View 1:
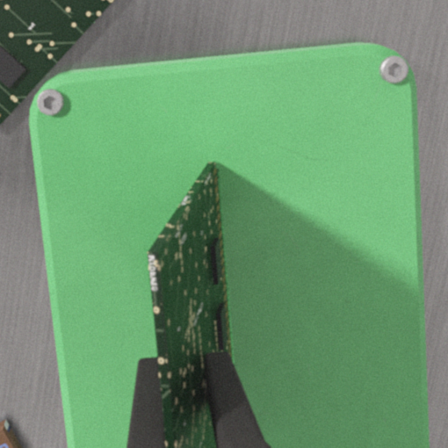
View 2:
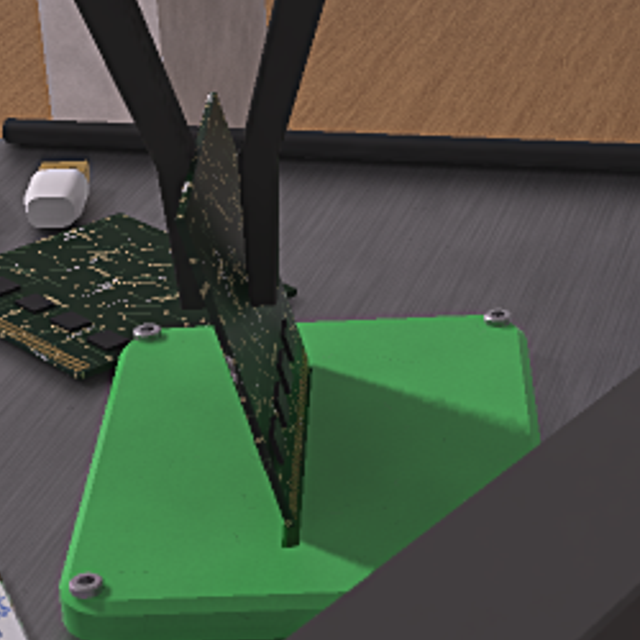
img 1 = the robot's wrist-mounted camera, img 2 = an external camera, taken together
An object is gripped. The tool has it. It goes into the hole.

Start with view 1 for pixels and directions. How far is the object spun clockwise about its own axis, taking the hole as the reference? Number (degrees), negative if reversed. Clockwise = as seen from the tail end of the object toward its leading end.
0
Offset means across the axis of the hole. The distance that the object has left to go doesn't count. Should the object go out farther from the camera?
Yes
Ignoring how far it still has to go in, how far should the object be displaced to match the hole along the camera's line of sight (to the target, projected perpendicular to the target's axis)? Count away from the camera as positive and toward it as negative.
+2 mm
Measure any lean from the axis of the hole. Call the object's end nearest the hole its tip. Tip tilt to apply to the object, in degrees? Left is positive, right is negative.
+14°
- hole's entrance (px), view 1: [224, 318]
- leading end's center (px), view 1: [224, 310]
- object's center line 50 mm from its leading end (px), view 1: [183, 438]
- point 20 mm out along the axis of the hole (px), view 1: [235, 363]
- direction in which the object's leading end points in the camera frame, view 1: [0.28, -0.16, 0.95]
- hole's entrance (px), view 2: [297, 450]
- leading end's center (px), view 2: [299, 438]
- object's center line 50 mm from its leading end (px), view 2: [212, 193]
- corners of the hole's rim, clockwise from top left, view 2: [297, 368], [312, 367], [298, 546], [281, 547]
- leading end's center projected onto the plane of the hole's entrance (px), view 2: [299, 444]
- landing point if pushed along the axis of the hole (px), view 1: [224, 308]
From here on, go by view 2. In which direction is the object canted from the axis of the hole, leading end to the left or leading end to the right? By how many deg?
right, 14°
